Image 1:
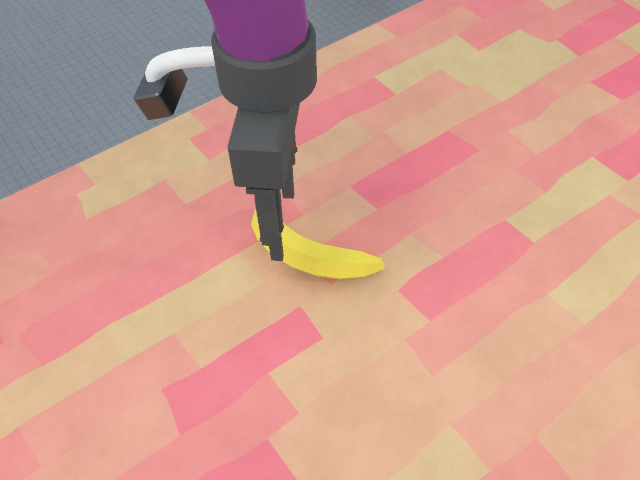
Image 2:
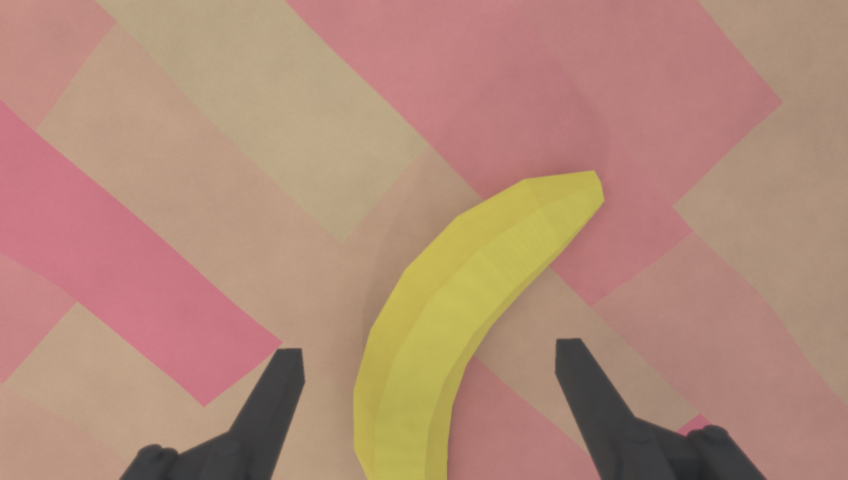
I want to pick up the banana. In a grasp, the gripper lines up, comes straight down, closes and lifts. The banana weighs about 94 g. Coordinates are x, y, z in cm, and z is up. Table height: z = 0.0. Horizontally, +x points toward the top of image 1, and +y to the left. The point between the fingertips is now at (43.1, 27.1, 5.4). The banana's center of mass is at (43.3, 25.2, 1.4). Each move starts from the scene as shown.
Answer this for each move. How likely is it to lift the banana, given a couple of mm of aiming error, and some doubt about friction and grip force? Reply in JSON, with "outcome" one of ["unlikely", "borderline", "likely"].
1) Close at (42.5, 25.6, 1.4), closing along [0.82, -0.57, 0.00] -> {"outcome": "borderline"}
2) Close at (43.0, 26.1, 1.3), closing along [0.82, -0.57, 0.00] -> {"outcome": "likely"}
